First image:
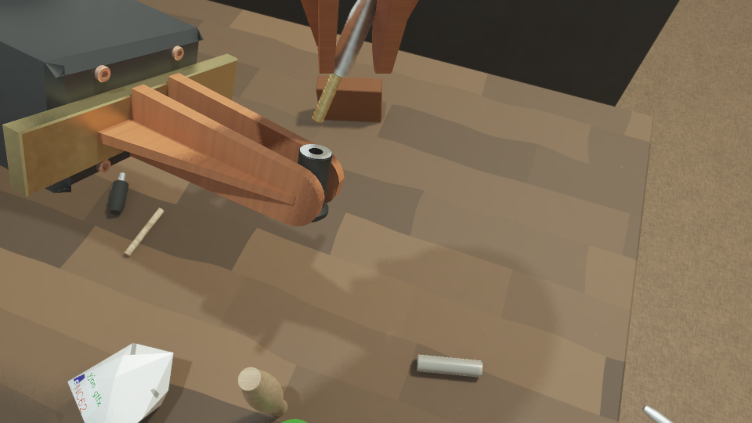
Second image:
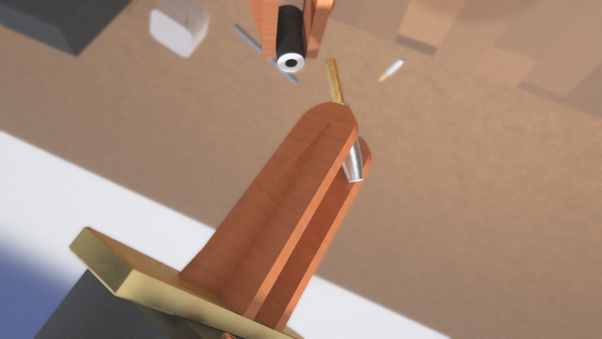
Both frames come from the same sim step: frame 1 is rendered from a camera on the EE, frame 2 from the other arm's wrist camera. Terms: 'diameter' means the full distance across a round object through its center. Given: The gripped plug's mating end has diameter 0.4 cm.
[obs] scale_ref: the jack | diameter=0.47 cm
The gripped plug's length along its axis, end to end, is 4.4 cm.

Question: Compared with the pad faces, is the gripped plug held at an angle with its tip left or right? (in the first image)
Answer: left
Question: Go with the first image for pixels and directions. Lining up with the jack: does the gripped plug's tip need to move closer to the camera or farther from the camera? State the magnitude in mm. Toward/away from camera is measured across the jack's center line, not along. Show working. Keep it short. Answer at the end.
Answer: The first image: tip at [316, 120], jack at [315, 151]
The second image: tip at [329, 59], jack at [291, 63]
Let g be the gap along the axis, d the offset away from the first image's camera, and s the offset to the right in the first image
s ≈ -1.0 mm
In the first image it looks 10.2 mm out along the axis: 0.9 g + 0.44 d = 10.2
In the second image it looks 13.7 mm across the axis (right is positive): 0.97 d + 0.25 s = 13.7
Solving: g = 4.3 mm, d = 14.4 mm
Final answer: closer, 14.4 mm
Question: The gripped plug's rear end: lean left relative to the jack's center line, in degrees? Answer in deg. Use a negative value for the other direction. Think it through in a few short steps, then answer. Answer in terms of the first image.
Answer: Tip at [316, 120]
30 mm back along its center line: [353, 36]
If it were straight, that would be at [328, 29]
The difference has a component of 25.1 px right
At about 3.28 px/mm, that's 25.1 / 3.28 = 7.7 mm
Its rear end leans asin(7.7 / 30) = 15° that way, so its tip points left
Final answer: -15
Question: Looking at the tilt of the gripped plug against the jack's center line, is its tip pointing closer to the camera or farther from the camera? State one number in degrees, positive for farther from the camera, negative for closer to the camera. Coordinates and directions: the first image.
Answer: -1
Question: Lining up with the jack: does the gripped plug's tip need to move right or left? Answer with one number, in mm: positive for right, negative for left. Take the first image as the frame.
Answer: 1.0
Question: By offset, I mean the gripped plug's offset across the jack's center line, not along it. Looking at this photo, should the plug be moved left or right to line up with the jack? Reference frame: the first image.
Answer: It should be moved right.
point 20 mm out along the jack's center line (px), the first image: [324, 90]
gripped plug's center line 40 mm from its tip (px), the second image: [353, 169]
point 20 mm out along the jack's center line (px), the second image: [295, 108]
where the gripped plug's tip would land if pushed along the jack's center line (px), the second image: [328, 50]
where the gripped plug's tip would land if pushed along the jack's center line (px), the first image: [315, 132]
